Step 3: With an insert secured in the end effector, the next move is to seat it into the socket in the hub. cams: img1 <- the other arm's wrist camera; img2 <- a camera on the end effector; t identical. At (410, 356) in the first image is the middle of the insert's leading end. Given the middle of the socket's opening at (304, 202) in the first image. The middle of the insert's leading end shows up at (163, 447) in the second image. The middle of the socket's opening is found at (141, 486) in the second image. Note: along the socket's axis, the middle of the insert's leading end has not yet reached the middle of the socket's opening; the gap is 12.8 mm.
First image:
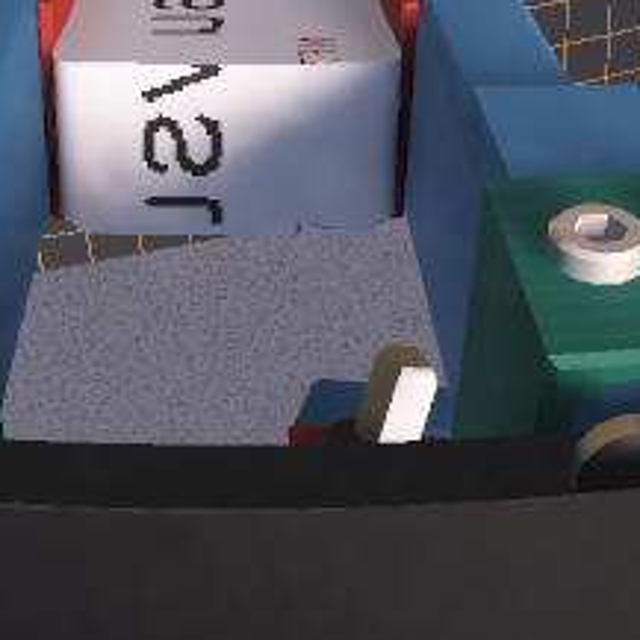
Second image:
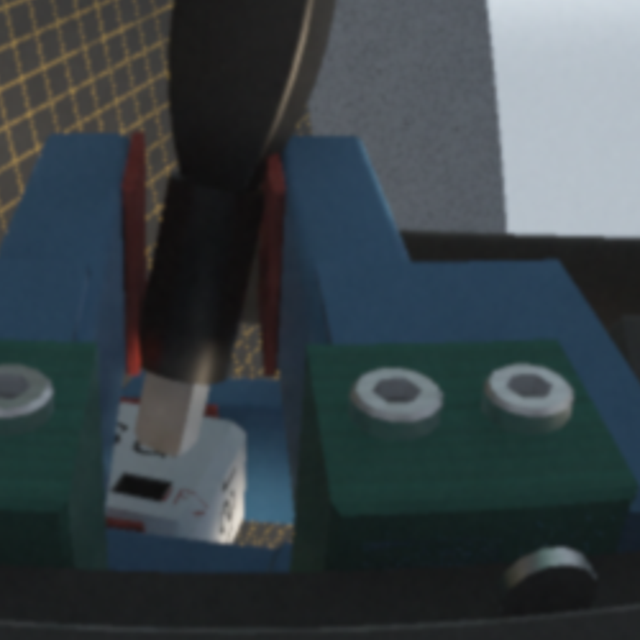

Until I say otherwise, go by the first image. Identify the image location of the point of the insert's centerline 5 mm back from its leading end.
(395, 404)
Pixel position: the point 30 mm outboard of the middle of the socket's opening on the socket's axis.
(295, 465)
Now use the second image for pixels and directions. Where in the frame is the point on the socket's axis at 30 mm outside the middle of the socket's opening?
(139, 263)
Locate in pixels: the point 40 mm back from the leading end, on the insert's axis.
(238, 82)
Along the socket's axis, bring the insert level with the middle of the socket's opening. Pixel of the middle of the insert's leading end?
(163, 540)
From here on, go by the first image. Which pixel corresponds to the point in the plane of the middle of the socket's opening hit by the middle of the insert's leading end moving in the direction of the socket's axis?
(419, 231)
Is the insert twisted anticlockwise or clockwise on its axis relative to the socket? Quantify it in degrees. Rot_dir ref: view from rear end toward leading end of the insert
clockwise, 11°
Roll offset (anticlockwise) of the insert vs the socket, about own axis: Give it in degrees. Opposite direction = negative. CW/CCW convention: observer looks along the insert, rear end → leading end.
-11
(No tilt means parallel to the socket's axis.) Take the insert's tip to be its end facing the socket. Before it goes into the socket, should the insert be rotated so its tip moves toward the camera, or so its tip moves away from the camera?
It should be rotated so its tip moves toward the camera.
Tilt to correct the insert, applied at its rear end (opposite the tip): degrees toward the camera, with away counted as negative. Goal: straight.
-9°
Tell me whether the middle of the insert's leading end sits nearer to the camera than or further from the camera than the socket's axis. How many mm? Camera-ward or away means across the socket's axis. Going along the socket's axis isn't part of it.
nearer, 4.9 mm
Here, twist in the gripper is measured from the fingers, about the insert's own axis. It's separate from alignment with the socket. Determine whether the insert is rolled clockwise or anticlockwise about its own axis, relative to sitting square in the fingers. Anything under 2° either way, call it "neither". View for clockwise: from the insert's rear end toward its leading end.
clockwise
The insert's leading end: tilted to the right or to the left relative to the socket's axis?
right
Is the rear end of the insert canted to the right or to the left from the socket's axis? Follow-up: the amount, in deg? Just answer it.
left, 12°
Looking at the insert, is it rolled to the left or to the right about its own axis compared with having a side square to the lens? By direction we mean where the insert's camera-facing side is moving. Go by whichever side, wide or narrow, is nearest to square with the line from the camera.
right
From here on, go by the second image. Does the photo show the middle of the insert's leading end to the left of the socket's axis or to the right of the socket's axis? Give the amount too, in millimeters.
right, 2.5 mm
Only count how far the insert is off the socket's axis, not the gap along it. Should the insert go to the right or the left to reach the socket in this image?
The left
